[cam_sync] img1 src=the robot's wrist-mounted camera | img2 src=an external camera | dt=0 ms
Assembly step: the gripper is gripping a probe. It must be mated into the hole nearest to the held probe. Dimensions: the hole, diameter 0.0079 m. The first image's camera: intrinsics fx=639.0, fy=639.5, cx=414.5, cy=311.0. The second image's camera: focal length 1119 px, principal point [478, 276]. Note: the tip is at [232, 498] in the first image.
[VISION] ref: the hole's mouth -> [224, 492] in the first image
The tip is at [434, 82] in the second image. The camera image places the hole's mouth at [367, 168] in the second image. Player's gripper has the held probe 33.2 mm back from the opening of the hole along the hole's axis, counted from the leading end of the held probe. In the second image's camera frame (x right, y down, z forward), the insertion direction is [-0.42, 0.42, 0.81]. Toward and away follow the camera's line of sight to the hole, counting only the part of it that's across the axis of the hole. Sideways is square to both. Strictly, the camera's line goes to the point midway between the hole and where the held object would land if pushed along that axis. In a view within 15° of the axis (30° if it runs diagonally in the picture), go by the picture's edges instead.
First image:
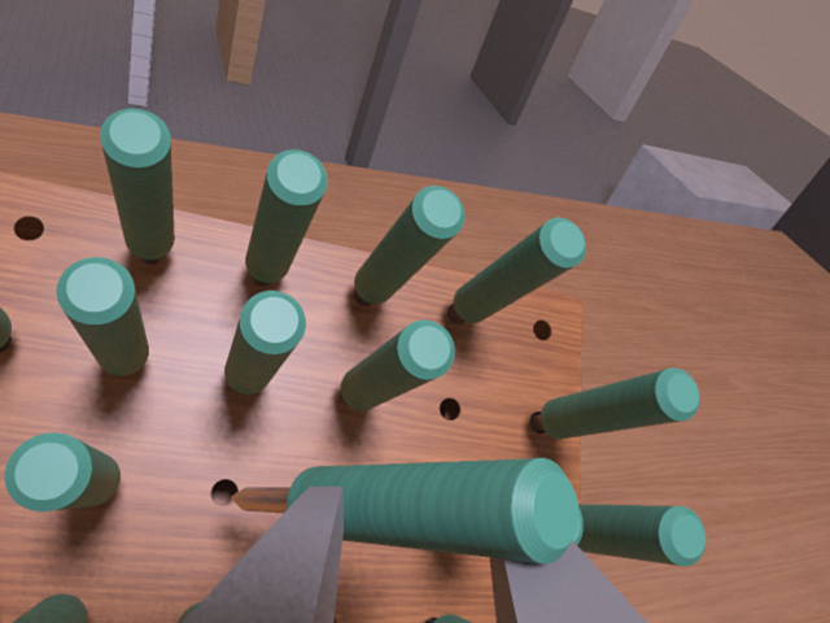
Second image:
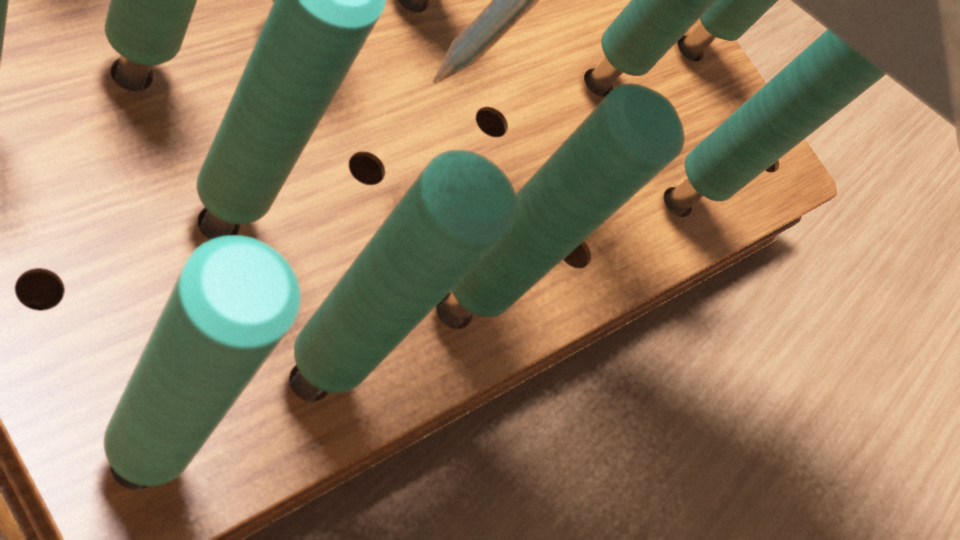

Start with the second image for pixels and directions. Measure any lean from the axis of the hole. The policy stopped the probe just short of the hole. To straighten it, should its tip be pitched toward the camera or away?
Its tip should be pitched away from the camera.
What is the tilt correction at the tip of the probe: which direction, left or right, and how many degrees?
Right, 9°
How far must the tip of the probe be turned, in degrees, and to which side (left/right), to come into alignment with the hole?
9 degrees, right
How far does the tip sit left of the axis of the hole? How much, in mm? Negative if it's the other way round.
-1
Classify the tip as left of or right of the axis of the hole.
Right
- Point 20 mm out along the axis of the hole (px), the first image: [228, 492]
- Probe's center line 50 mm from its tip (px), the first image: [350, 502]
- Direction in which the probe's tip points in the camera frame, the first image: [-0.65, 0.20, 0.73]
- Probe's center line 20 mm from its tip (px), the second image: [508, 7]
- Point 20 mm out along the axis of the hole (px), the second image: [402, 115]
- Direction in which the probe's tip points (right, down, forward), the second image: [-0.65, 0.54, 0.54]
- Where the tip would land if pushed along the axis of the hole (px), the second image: [371, 173]
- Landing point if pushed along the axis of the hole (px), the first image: [224, 497]
